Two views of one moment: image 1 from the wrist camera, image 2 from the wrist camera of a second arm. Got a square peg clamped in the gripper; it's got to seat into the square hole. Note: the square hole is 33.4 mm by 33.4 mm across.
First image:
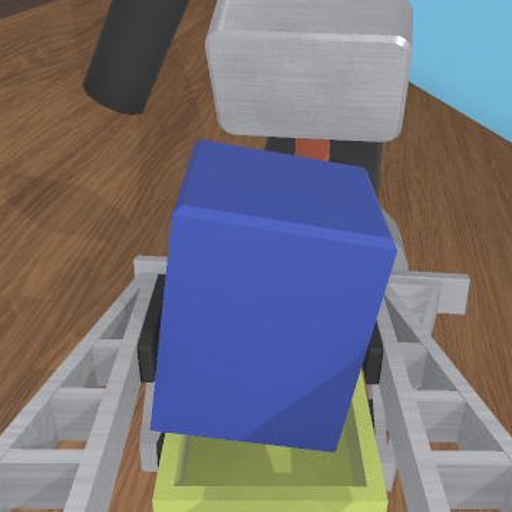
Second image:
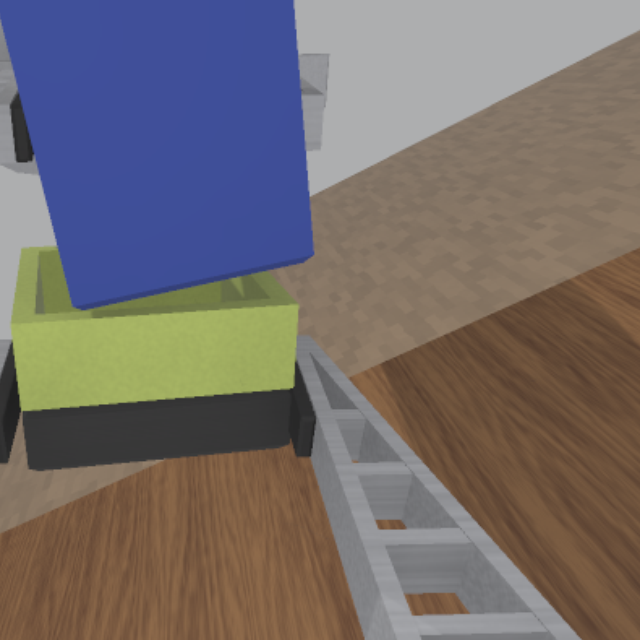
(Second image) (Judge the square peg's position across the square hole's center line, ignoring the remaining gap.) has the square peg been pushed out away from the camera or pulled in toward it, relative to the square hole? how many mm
pulled in toward the camera, 4 mm
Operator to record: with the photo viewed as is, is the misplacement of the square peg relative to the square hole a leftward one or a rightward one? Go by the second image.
Rightward
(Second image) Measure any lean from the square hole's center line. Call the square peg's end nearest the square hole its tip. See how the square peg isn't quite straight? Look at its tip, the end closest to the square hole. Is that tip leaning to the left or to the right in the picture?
Right
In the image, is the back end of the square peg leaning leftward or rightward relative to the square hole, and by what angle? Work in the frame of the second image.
Leftward, 9°
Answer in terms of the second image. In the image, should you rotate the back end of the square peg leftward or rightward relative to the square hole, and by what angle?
Rightward, 9°
